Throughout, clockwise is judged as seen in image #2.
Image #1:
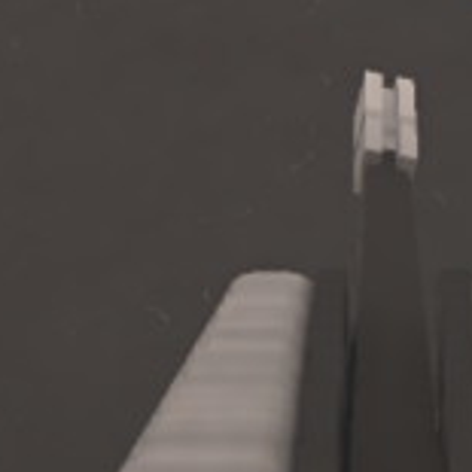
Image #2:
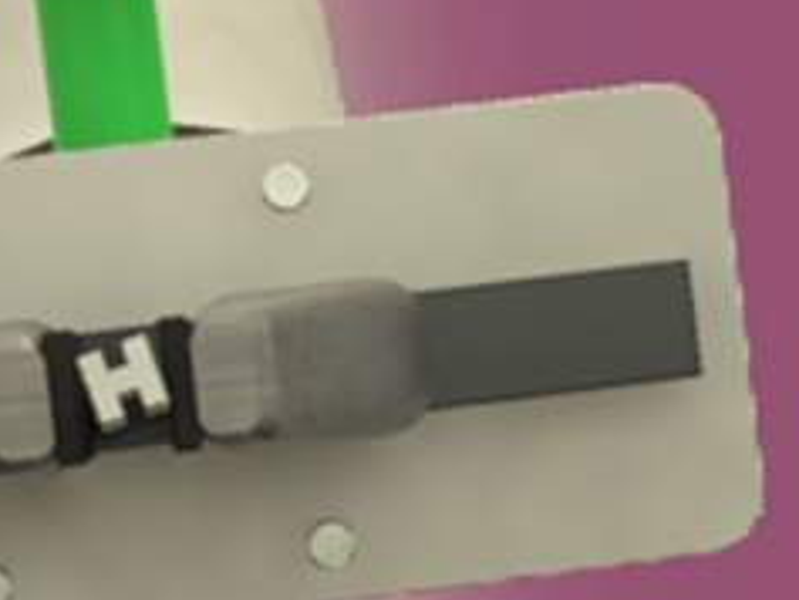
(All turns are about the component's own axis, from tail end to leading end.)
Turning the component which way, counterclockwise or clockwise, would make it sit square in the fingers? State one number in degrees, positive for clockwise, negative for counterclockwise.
13
